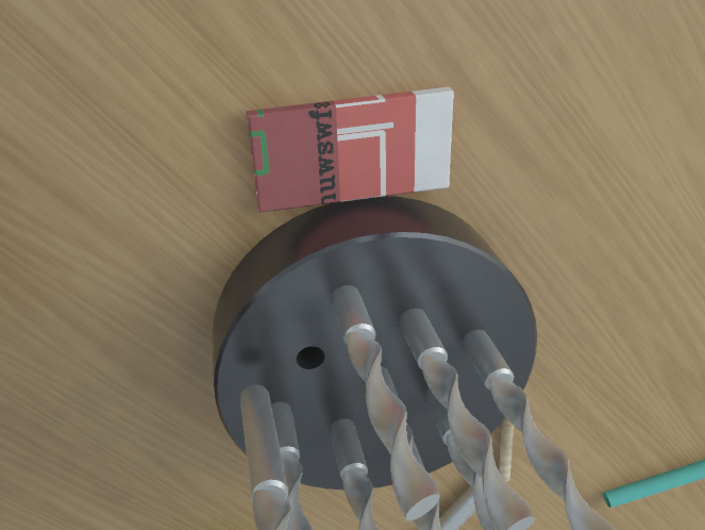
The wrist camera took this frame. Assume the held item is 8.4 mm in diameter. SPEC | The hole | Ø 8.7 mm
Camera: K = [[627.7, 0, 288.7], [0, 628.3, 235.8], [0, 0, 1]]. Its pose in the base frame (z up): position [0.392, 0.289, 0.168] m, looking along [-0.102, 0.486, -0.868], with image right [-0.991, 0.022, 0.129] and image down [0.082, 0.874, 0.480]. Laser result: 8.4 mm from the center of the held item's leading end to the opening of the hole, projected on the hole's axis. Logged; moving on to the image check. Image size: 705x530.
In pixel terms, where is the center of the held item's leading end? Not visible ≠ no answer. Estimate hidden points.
(254,396)

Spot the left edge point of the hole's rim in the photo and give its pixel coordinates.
(296,360)

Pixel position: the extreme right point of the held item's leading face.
(266,393)

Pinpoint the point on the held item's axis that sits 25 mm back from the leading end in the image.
(263,451)

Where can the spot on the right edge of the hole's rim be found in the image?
(324,355)

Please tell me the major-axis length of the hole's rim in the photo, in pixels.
29

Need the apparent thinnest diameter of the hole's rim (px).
22

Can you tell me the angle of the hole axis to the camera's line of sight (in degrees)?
40.9

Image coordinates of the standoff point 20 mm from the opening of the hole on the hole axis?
(322,406)

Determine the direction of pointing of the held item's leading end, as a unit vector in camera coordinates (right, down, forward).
[-0.14, -0.31, 0.94]

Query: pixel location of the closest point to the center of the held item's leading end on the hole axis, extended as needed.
(315,376)

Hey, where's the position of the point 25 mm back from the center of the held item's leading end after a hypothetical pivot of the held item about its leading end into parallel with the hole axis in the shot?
(262,465)

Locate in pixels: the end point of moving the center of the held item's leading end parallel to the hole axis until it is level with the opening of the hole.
(252,376)

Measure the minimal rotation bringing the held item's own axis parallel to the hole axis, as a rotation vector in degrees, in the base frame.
[-11, 1, 0]

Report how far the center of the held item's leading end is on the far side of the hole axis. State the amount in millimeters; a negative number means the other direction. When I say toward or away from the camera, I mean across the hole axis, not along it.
2.8

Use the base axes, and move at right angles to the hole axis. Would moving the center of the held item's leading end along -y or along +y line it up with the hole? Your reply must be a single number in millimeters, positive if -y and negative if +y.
4.8

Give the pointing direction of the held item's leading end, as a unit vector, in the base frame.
[0.01, 0.18, -0.98]

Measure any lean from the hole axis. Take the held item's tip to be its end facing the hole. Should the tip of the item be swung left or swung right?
It should be swung right.

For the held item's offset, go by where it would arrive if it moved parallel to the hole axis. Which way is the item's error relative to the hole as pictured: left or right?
Left

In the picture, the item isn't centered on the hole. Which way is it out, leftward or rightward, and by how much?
Leftward, 18.0 mm

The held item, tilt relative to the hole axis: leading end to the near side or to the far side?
Far side

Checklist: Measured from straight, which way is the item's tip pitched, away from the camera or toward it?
The tip is pitched 10.5° away from the camera.

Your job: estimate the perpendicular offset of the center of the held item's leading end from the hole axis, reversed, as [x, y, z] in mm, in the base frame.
[-17.6, -4.8, 0.0]

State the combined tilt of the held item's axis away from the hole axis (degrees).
10.7
